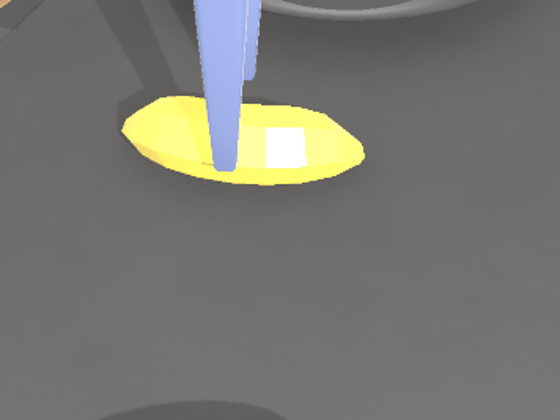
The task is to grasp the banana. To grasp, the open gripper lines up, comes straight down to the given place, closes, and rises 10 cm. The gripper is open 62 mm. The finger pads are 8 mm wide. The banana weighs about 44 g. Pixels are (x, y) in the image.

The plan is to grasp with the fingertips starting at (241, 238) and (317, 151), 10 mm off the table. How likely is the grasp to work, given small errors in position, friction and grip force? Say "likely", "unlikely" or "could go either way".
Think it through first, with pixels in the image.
Way in: a finger hits the banana at (312, 119).
Answer: unlikely
